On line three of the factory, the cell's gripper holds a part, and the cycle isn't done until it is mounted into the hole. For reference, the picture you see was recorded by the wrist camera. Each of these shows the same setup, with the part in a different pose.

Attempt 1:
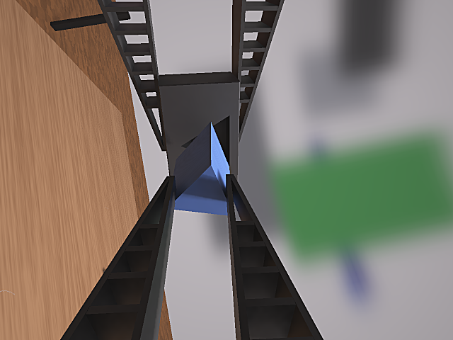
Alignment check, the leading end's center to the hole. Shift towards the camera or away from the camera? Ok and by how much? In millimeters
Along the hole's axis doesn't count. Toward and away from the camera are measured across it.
Away, 3.6 mm
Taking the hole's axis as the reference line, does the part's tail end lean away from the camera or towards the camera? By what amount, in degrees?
Away, 2 degrees
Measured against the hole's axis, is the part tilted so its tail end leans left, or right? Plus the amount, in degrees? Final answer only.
Left, 9 degrees
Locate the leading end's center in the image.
(205, 150)

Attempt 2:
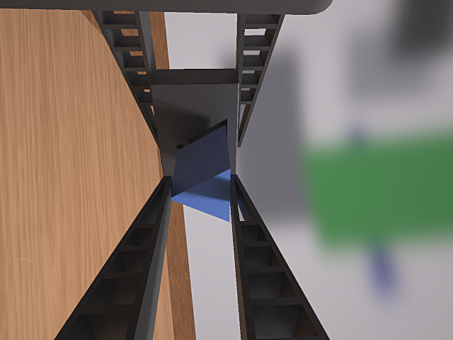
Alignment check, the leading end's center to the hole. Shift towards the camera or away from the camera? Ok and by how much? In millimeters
0.0 mm
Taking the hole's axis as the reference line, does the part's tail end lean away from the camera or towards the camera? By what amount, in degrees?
0 degrees
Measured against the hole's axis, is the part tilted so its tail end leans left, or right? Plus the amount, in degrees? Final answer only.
0 degrees
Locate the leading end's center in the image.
(209, 149)
